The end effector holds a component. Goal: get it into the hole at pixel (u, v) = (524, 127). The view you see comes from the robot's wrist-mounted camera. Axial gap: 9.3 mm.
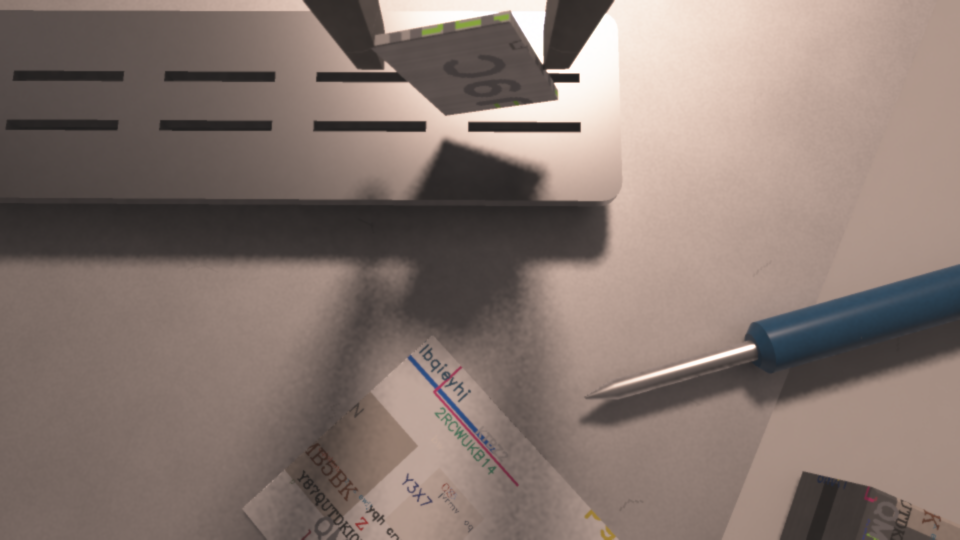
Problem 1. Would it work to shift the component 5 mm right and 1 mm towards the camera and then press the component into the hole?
Not yet. Swing the component's top 19° right and 4° away from the camera, pivoting on its leading end. Then make that move, and push it straight in.
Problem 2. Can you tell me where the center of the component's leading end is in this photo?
(500,103)
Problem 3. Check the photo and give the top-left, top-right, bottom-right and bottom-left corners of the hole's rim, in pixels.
(467,121), (580,121), (581,132), (467,132)
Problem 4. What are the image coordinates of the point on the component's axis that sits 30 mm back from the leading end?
(442,35)
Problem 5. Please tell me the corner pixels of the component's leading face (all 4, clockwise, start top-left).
(445,106), (558,90), (558,100), (445,116)
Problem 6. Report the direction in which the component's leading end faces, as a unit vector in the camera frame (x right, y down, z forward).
[0.34, 0.14, 0.93]
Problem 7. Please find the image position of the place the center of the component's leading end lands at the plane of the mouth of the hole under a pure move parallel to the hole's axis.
(499,122)
